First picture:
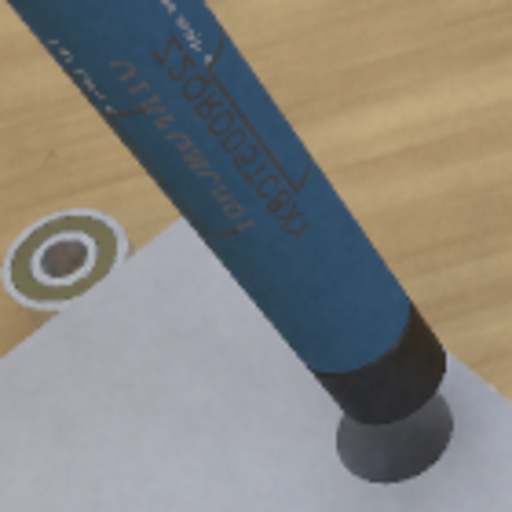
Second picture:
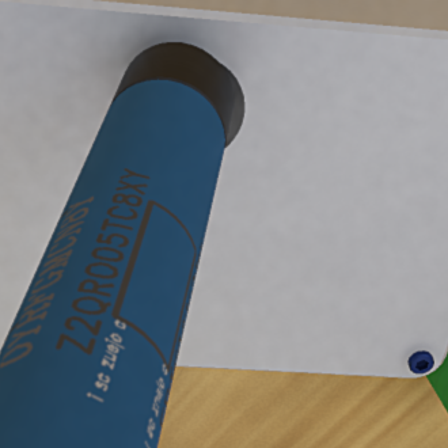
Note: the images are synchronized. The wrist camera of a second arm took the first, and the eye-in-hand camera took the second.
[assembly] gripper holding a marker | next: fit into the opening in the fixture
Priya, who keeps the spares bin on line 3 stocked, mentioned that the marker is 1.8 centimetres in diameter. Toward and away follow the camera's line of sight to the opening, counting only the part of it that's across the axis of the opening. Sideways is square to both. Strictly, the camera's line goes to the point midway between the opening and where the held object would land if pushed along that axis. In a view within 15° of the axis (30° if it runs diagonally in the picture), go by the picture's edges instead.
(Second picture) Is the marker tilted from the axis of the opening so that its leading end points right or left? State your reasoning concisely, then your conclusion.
Leading end at (177, 96)
50 mm back along its center line: (117, 279)
If it were straight, that would be at (195, 266)
The difference has a component of 80.1 px left
At about 8.55 px/mm, that's 80.1 / 8.55 = 9.4 mm
Its back end leans asin(9.4 / 50) = 11° that way, so its leading end points right
Answer: right
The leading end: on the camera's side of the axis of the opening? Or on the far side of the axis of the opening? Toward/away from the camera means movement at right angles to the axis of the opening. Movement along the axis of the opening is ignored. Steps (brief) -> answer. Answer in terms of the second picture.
The second picture: leading end at (177, 96), opening at (189, 110)
The first picture: leading end at (394, 379), opening at (394, 431)
Let g be the gap along the axis, d the offset away from the second picture's camera, and s the offset to the right in the second picture
s ≈ -1.6 mm
In the second picture it looks -2.3 mm out along the axis: 0.39 g + 0.92 d + 0.01 s = -2.3
In the first picture it looks 7.0 mm out along the axis: 0.56 g - 0.41 d - 0.72 s = 7.0
Solving: g = 6.6 mm, d = -5.3 mm
Answer: camera's side
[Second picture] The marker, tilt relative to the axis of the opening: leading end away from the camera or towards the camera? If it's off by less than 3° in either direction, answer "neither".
neither
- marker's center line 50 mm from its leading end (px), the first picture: (227, 158)
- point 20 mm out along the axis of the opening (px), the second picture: (196, 164)
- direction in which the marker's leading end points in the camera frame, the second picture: [0.14, -0.67, 0.72]
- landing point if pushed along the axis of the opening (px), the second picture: (176, 80)
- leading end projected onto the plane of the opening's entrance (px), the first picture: (405, 401)
